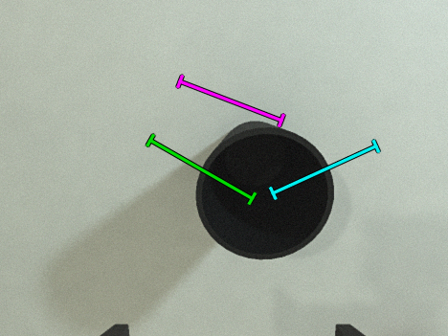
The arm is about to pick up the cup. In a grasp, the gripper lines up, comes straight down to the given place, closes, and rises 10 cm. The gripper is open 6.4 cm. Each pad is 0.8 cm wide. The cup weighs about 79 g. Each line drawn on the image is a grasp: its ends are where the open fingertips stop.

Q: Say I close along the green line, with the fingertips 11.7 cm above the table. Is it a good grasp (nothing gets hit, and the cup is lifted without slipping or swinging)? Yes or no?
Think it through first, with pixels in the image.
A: Open fingertips: [150, 140] and [252, 198]
Way in: clear.
Between the pads: nothing. They close 0.6 cm short of it.
Answer: No
